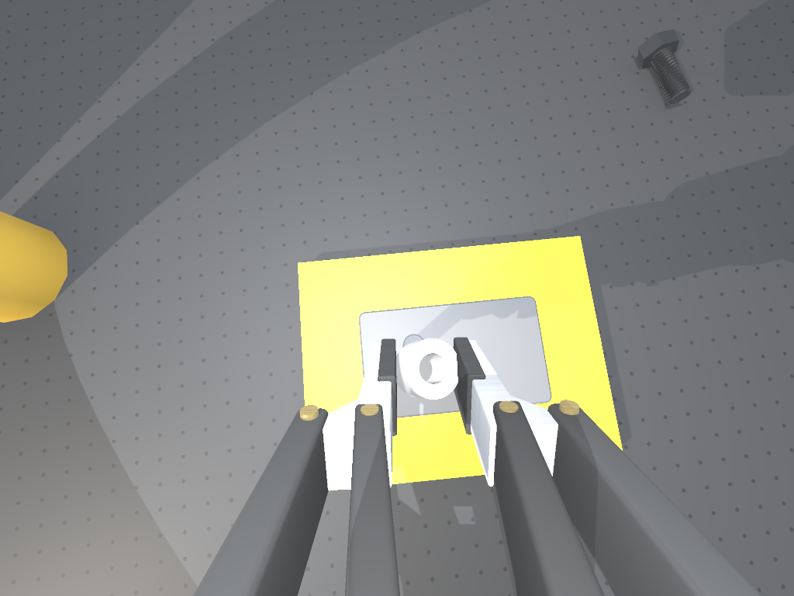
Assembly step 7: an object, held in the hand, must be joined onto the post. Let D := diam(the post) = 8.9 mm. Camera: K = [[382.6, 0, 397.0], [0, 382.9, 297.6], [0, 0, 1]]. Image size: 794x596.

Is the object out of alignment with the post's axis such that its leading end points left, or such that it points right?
Left
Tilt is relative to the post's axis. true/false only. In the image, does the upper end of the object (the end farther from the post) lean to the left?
false
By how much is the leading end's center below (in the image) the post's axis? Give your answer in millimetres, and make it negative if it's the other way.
9.5
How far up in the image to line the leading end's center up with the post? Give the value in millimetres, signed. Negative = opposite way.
9.5
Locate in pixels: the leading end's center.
[419, 369]
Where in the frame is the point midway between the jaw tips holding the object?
[424, 362]
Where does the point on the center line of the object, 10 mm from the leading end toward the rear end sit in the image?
[429, 368]
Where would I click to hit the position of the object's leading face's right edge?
[444, 369]
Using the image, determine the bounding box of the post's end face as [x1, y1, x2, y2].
[404, 335, 423, 355]
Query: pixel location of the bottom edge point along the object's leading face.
[419, 397]
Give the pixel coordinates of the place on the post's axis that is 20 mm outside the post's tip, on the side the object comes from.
[416, 341]
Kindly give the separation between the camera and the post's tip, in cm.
15.4 cm
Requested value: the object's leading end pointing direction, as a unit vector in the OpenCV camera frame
[-0.30, 0.19, 0.93]
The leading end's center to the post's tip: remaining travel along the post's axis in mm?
Unclear from nearly end-on: probably 3 to 19 mm. A side view would settle it.
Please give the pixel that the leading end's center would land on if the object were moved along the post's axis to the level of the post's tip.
[418, 369]
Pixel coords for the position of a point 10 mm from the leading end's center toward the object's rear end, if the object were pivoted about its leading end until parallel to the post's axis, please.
[420, 368]
